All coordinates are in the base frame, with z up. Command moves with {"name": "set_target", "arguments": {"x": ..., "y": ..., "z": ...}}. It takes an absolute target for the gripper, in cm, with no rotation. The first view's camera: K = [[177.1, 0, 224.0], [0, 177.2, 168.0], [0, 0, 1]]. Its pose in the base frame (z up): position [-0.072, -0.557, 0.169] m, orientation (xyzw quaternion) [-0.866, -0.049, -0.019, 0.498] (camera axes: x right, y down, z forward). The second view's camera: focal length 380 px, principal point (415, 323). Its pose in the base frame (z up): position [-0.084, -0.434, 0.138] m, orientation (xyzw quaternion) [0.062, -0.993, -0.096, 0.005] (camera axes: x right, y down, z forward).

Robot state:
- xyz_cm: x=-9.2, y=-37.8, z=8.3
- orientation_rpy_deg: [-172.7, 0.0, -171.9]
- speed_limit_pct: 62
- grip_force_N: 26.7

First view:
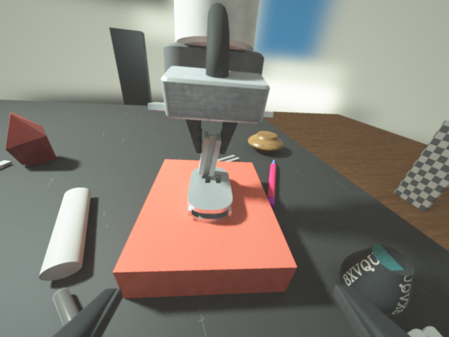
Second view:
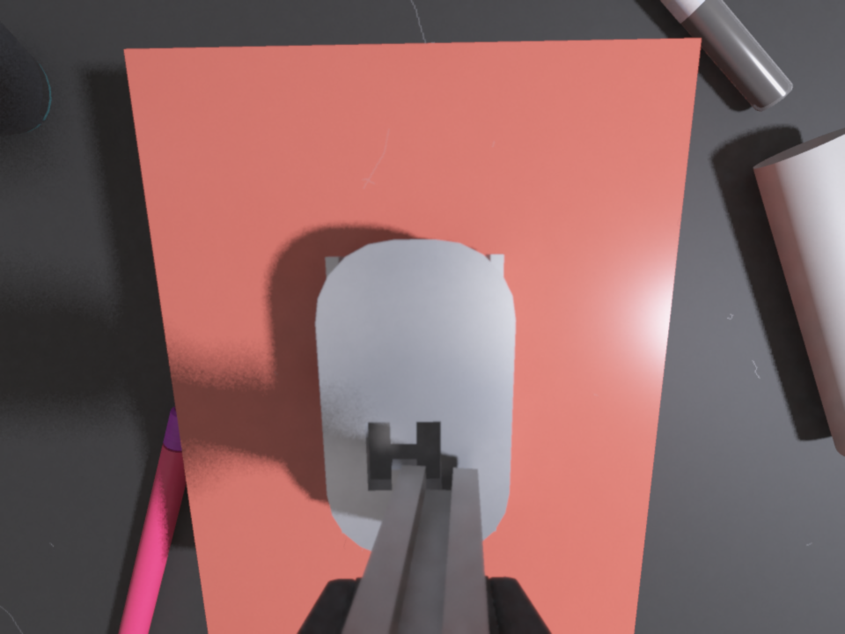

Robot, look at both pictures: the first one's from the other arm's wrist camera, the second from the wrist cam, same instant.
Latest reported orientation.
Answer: [-172.7, 0.0, -171.9]
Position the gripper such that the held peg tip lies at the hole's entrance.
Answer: {"name": "set_target", "arguments": {"x": -8.2, "y": -38.7, "z": 8.0}}
